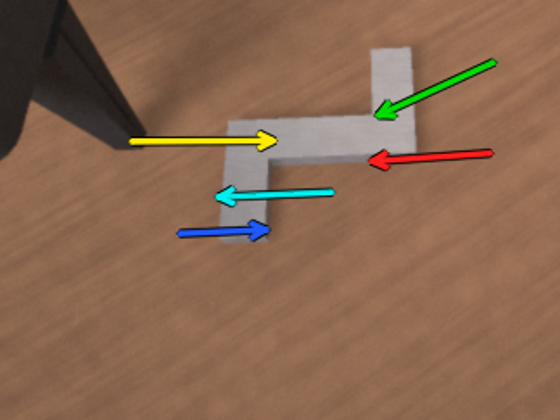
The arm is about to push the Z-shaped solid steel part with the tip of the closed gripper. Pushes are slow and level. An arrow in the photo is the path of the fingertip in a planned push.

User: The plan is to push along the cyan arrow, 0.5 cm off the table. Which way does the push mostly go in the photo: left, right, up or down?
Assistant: left

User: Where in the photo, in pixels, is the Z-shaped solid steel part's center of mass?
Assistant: (322, 140)

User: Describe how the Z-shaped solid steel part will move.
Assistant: It slides, and turns clockwise by about 15° (seen from above).
